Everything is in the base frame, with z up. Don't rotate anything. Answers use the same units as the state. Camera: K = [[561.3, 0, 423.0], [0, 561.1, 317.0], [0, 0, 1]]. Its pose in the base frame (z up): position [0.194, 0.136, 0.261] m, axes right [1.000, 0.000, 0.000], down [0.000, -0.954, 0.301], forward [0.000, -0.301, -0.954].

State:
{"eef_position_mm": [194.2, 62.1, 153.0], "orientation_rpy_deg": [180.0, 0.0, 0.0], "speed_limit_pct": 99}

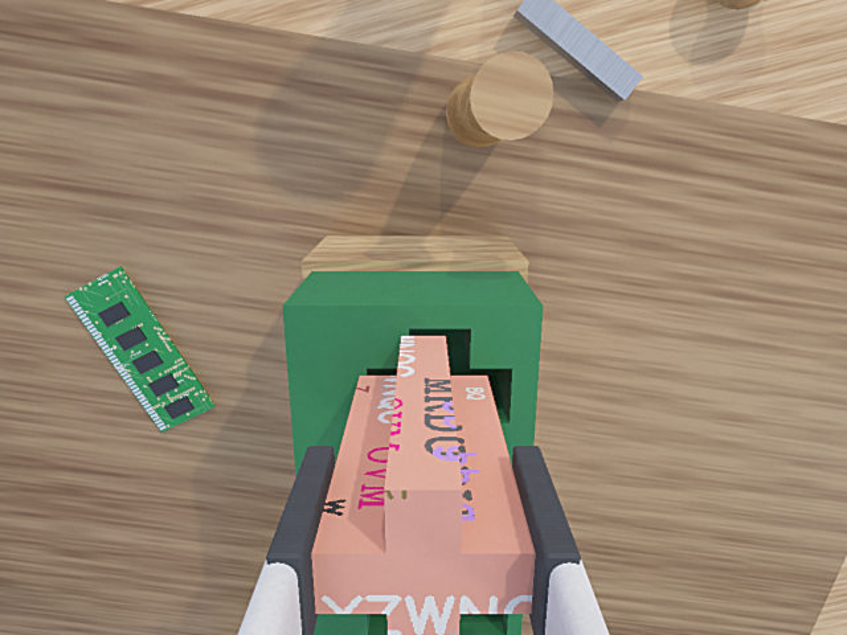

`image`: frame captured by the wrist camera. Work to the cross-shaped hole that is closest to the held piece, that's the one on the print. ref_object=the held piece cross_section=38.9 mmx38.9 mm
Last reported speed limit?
99%
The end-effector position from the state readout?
[194.2, 62.1, 153.0]
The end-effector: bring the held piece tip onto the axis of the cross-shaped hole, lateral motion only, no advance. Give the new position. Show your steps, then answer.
Now at [194.2, 62.1, 153.0]
Move by [4.9, -0.4, 0.0]
x: 194.2 + 4.9 = 199.1
y: 62.1 - 0.4 = 61.7
z: 153.0 + 0.0 = 153.0
Answer: [199.1, 61.7, 153.0]
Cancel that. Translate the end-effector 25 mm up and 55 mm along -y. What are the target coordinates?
[194.2, 7.1, 178.0]
